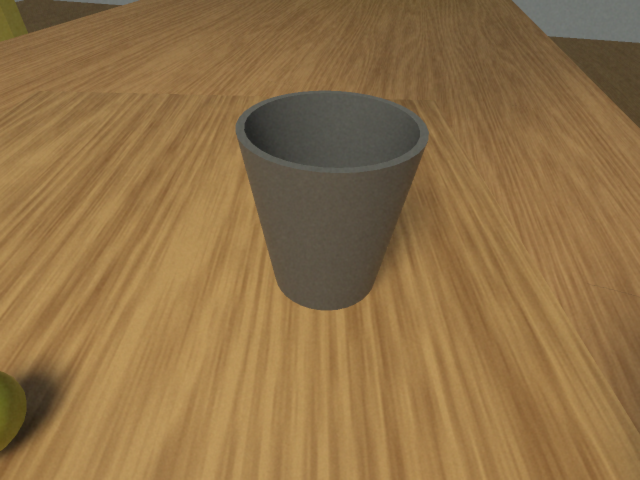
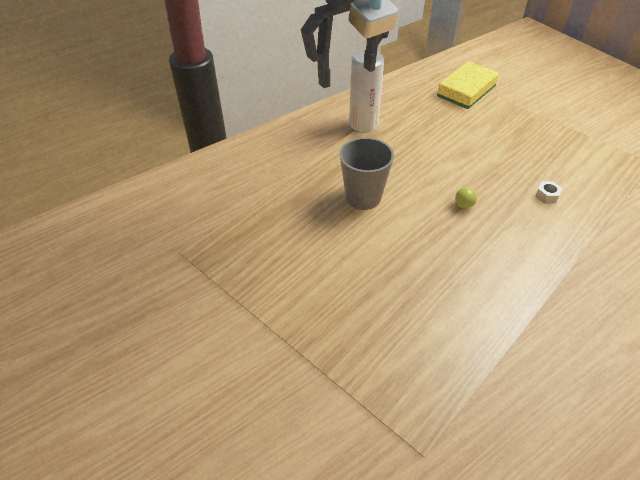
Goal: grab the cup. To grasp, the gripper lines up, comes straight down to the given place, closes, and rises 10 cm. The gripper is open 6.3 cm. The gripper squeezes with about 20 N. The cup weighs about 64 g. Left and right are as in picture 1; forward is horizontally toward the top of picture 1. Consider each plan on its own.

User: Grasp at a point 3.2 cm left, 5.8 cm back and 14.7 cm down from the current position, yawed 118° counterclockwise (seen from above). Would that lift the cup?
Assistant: No

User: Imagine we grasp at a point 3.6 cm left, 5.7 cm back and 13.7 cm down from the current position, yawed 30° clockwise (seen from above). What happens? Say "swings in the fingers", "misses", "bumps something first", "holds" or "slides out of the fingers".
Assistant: bumps something first

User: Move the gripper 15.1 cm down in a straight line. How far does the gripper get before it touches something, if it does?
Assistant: About 11.3 cm

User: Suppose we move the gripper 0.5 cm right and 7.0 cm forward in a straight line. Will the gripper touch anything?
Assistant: No.

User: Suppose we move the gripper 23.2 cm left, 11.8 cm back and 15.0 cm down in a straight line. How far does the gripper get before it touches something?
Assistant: All the way
